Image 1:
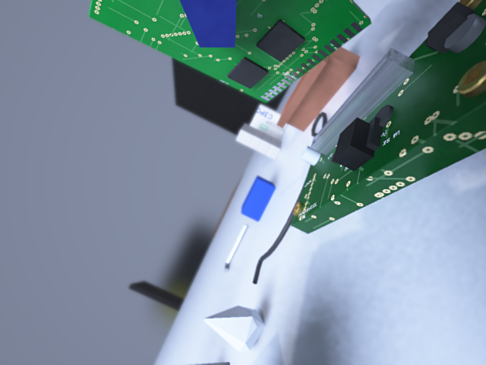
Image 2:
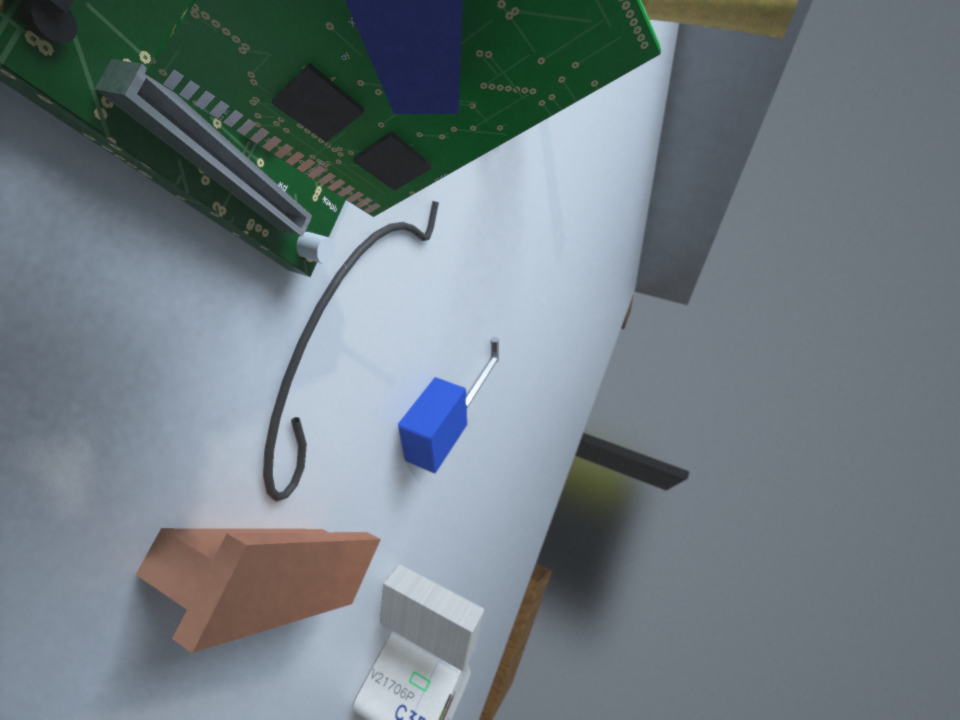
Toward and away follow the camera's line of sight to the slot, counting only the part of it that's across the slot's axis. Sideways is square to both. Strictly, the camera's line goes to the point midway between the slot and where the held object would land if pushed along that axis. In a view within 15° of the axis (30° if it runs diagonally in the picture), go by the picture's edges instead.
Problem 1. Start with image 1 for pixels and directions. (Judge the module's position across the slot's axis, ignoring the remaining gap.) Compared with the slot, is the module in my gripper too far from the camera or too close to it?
It's too close to the camera.
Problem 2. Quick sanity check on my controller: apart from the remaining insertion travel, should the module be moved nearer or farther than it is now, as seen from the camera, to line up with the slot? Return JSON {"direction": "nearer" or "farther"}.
{"direction": "farther"}
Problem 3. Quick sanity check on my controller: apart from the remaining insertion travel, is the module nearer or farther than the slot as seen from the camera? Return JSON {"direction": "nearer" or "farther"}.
{"direction": "nearer"}
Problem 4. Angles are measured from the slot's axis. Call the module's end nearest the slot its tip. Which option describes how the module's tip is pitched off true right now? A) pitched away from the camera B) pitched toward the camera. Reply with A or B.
A
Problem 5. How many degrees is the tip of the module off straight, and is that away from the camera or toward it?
33.3°, away from the camera
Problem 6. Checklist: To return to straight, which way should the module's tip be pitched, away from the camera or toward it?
The tip should be pitched 33.3° toward the camera.
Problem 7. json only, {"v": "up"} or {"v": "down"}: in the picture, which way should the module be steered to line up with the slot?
{"v": "down"}
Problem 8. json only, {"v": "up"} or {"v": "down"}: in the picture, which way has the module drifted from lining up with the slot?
{"v": "up"}
